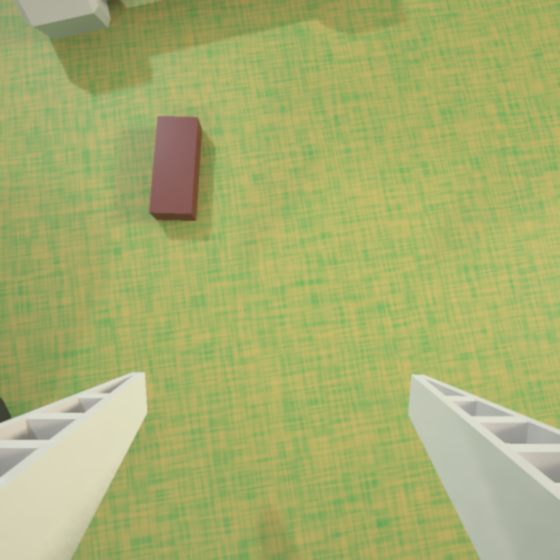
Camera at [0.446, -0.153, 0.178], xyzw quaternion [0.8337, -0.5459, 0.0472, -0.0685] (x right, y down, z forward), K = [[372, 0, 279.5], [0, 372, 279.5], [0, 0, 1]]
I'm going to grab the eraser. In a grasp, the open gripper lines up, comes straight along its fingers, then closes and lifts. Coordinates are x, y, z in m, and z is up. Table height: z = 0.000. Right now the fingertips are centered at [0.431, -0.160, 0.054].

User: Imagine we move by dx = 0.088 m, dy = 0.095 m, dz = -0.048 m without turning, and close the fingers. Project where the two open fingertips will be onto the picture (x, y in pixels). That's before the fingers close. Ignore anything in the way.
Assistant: [90, 135] and [259, 136]

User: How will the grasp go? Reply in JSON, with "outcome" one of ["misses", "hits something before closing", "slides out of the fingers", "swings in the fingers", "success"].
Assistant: {"outcome": "success"}

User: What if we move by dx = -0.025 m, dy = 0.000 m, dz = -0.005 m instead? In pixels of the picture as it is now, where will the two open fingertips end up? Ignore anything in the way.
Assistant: [115, 465] and [377, 467]
